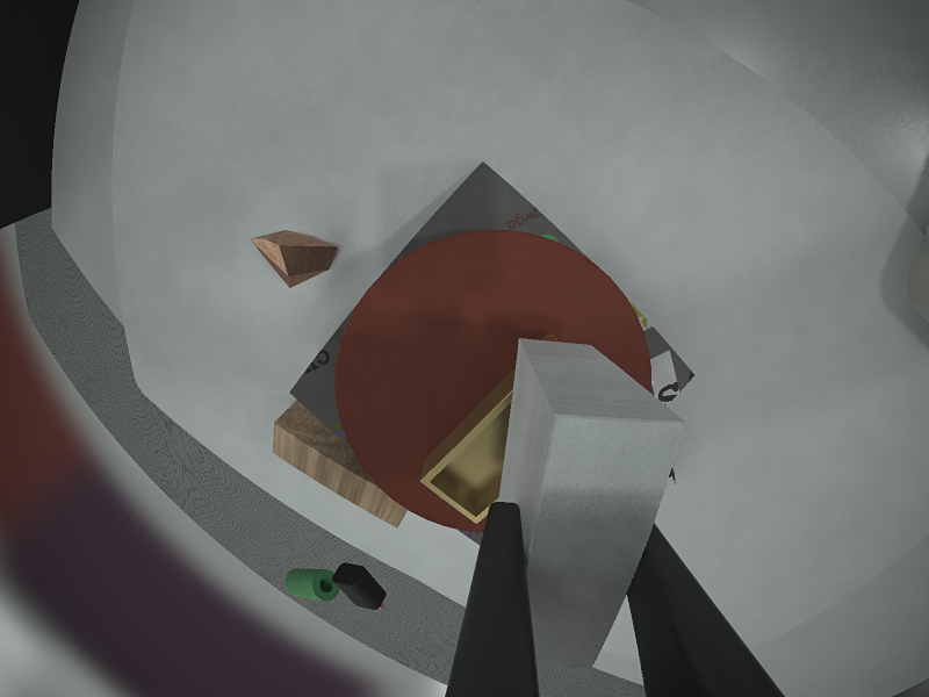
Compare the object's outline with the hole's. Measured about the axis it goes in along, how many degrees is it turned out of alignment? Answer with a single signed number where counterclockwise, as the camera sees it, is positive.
+37 degrees

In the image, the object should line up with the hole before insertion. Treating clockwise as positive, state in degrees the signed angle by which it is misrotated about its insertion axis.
-37°

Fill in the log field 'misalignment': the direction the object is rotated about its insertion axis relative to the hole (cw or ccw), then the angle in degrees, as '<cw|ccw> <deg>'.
ccw 37

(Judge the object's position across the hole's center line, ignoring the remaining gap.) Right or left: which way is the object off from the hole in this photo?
It's off to the right.

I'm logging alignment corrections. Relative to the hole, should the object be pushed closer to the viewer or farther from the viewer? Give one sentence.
It should be pushed farther from the viewer.

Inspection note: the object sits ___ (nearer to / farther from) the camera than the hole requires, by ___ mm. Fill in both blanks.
Nearer to, 3.3 mm

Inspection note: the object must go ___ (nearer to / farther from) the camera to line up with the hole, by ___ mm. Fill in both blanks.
Farther from, 3.3 mm
